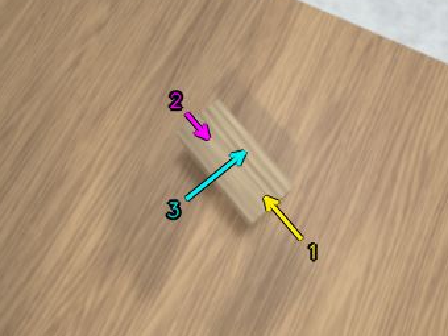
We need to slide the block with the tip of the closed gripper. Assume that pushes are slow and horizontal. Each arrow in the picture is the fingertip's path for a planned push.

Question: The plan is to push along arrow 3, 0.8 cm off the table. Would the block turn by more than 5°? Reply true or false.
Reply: true
